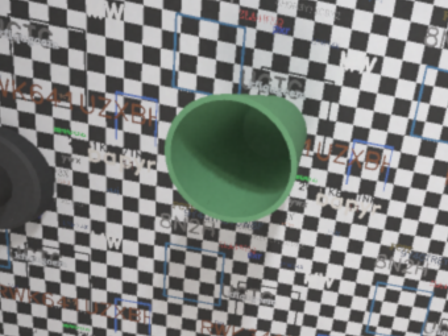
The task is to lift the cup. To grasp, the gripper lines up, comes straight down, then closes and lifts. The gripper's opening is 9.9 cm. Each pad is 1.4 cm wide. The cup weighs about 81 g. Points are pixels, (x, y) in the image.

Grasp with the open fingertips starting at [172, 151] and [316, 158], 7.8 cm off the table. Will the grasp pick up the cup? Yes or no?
Yes
